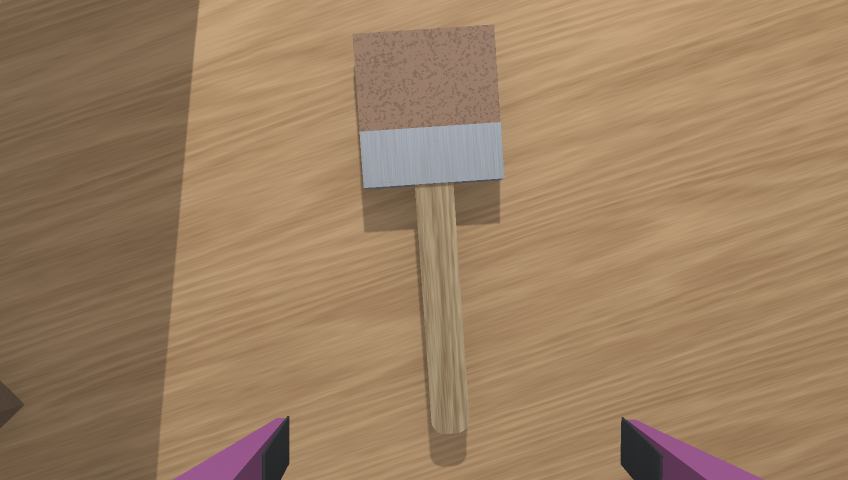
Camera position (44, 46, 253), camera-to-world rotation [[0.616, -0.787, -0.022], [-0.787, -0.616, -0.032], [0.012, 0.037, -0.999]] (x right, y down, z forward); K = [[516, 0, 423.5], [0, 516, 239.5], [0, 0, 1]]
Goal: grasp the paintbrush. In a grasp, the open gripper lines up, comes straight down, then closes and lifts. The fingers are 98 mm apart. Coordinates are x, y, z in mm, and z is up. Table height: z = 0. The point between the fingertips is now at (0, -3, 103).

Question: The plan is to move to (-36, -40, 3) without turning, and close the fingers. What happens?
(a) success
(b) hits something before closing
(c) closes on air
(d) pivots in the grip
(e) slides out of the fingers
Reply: c

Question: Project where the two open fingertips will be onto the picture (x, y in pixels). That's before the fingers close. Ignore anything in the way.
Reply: (354, 454) and (552, 455)

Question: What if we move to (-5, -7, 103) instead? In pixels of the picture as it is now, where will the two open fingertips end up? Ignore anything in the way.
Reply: (287, 460) and (618, 461)

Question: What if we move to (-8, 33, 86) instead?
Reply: (199, 367) and (499, 369)
